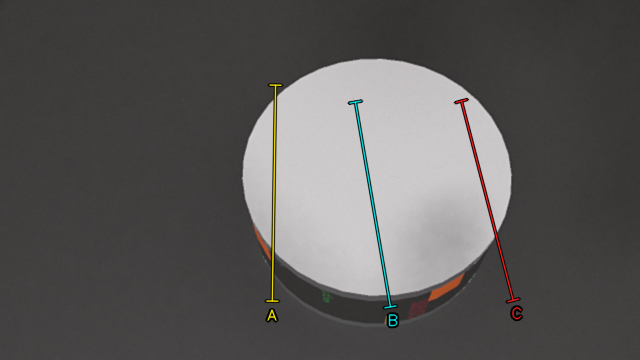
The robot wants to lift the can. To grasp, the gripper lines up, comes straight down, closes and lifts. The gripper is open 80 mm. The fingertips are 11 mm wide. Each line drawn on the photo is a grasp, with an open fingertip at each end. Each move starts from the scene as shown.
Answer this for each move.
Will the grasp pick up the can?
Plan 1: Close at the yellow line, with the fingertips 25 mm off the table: No.
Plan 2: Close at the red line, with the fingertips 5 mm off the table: No.
